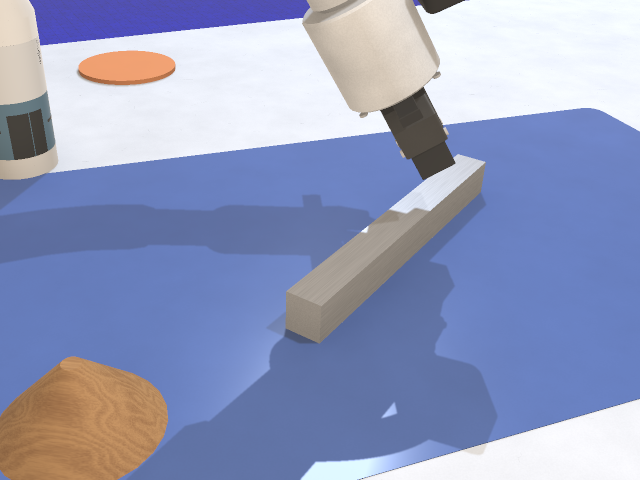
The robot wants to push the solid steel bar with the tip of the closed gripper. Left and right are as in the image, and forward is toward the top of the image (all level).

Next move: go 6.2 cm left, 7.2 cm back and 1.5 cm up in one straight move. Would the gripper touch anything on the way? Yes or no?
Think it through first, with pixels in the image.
Path of the gripper's tip: [435, 164] to [336, 194]
Height above the table: 5.0 cm to 6.5 cm
Nothing is in the way.
Answer: No
